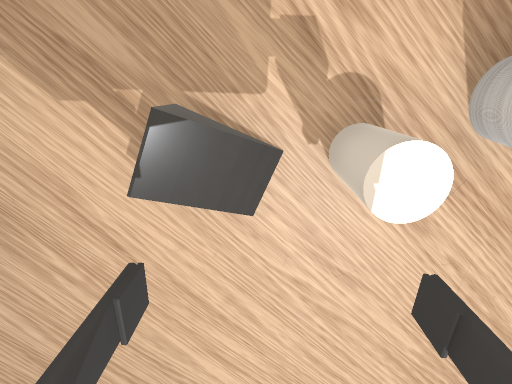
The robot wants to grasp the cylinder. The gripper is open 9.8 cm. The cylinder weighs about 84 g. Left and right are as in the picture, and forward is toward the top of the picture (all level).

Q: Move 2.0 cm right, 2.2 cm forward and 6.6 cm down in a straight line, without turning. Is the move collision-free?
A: No.
